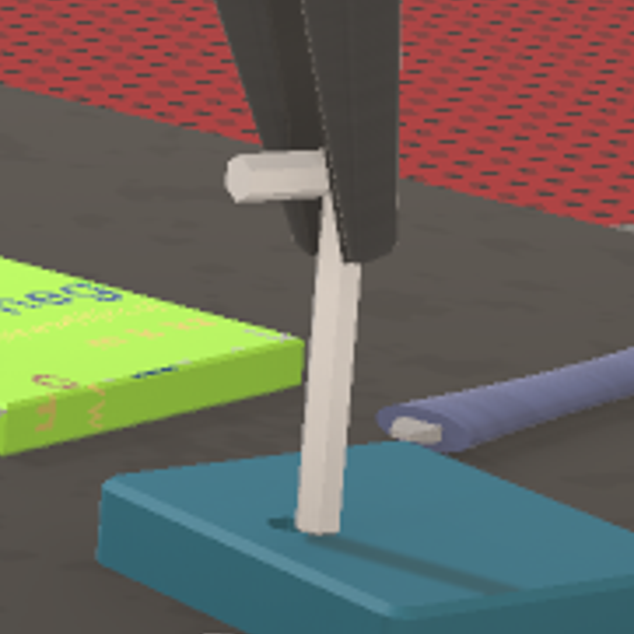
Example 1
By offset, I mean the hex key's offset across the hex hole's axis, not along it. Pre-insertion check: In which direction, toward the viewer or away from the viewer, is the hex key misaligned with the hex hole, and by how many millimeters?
Toward the viewer, 4.2 mm

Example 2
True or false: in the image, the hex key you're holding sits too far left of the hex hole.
False
